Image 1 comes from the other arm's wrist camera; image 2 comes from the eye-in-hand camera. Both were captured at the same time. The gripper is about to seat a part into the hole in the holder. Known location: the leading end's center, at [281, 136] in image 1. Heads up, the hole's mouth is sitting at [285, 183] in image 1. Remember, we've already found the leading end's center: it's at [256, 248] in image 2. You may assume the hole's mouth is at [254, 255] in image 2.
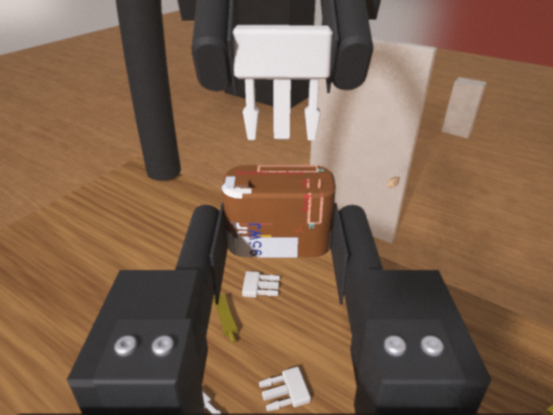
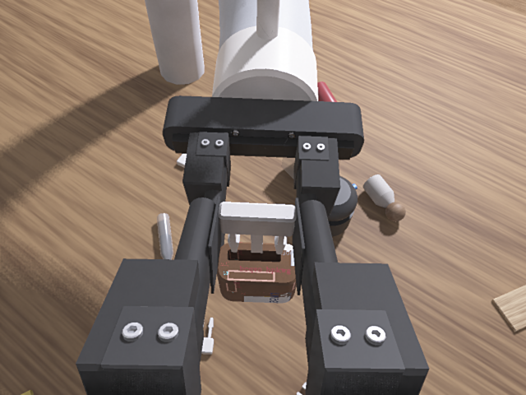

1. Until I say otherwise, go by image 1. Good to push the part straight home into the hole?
Not yet. Move the part 1.3 mm right and 3.5 mm towards the camera. Then guide it straight in.

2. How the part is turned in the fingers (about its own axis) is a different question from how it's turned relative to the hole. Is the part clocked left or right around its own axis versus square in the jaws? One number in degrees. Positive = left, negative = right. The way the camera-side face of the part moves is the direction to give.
2
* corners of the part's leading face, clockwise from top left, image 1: [248, 133], [314, 134], [315, 140], [247, 139]
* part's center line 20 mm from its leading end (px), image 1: [282, 77]
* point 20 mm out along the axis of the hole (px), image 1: [285, 130]
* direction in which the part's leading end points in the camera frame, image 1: [0.00, 0.83, 0.56]
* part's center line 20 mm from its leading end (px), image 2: [257, 228]
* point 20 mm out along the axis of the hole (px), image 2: [254, 237]
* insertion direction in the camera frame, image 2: [-0.03, 0.53, 0.85]
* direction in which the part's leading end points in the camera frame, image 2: [-0.02, 0.52, 0.86]
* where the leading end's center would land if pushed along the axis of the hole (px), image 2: [256, 262]
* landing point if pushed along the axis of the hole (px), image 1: [281, 178]
